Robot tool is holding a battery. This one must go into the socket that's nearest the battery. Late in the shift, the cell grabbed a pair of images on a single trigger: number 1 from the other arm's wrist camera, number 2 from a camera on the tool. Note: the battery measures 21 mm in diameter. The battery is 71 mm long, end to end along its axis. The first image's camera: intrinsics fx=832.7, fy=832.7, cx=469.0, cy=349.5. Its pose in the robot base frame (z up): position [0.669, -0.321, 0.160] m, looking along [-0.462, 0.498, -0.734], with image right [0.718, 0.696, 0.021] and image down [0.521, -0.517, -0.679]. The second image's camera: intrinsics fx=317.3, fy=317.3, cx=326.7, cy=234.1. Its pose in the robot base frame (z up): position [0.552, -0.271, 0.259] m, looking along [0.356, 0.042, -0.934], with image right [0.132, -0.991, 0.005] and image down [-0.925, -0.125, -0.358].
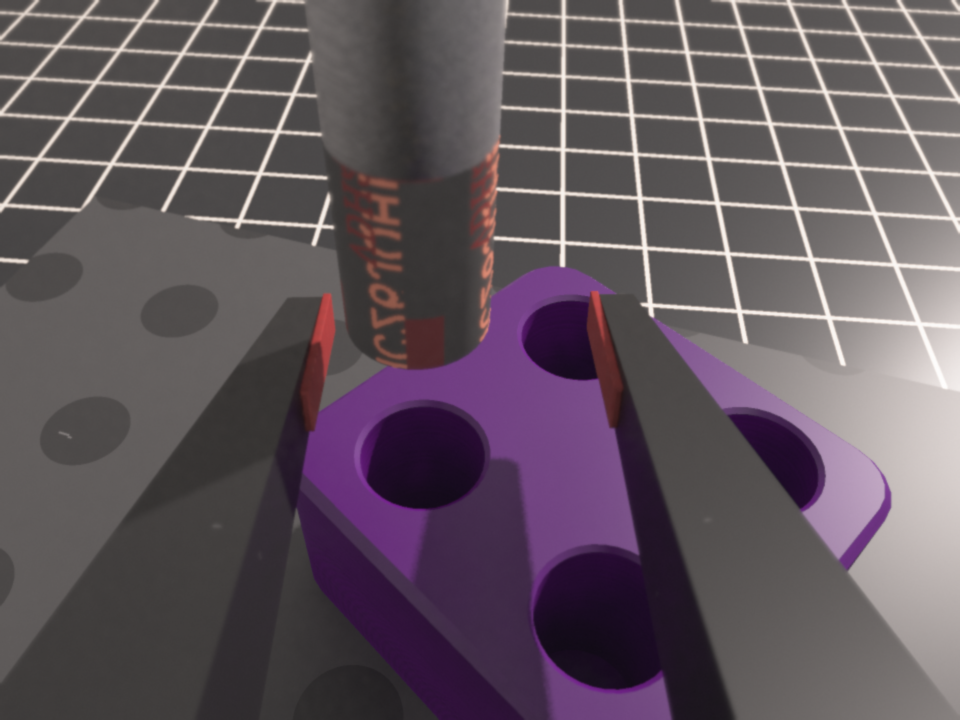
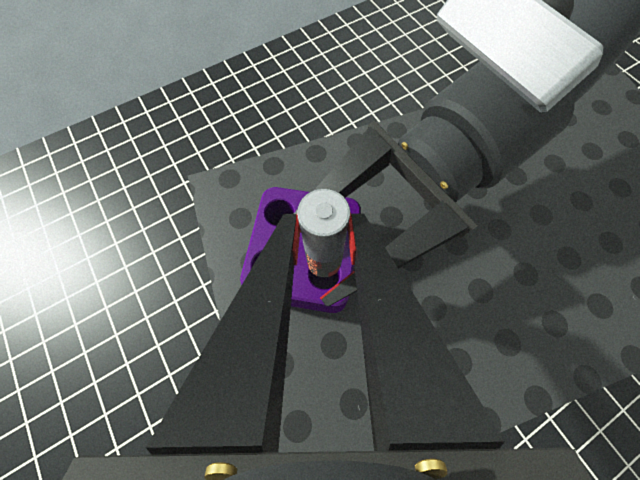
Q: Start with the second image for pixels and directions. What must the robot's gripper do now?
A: It's lined up and straight, so slide it straight in.
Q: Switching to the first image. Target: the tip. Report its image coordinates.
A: (417, 318)
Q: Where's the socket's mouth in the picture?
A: (422, 452)
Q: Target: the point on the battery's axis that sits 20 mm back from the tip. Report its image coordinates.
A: (413, 207)
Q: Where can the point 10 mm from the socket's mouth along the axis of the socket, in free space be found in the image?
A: (421, 416)
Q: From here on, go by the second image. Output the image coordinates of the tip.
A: (324, 260)
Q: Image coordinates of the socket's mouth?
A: (324, 273)
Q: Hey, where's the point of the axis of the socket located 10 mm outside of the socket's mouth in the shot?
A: (324, 270)
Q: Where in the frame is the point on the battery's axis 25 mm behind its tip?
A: (324, 247)
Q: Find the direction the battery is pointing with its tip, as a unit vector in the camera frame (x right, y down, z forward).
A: [0.00, 0.35, 0.94]
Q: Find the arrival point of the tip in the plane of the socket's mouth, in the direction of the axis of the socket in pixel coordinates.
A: (324, 273)
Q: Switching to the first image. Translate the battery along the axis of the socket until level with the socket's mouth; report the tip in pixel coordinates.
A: (422, 452)
